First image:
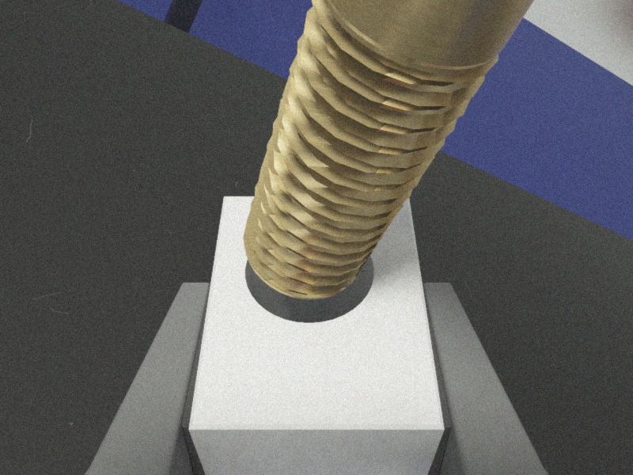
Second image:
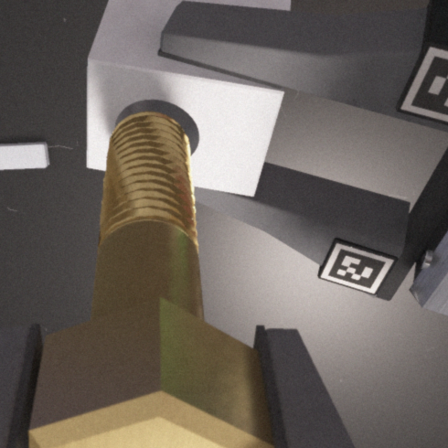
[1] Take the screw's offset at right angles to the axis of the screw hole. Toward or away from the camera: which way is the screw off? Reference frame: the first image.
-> Away from the camera
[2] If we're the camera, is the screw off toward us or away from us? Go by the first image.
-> away from us
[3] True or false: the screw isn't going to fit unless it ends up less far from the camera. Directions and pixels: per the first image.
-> True
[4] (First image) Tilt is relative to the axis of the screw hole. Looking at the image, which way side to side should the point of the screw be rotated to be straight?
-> Right
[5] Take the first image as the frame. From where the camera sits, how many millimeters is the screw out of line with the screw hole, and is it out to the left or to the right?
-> 1.0 mm, to the left
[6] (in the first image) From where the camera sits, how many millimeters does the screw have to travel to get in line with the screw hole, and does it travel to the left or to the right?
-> 1.0 mm, to the right
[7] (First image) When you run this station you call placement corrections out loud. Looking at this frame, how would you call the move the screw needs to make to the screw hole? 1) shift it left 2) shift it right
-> 2
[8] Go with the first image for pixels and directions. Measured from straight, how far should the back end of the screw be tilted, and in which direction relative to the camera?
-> 8°, away from the camera
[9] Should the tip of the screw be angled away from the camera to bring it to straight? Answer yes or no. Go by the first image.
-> no
